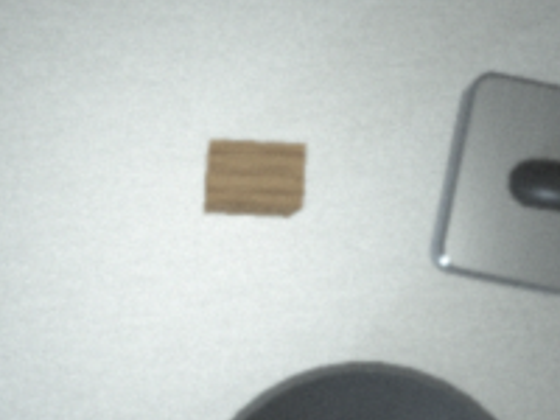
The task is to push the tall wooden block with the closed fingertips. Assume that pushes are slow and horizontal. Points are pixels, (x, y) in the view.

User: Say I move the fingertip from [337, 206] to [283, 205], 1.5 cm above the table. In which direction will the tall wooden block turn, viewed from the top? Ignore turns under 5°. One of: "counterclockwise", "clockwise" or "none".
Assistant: clockwise
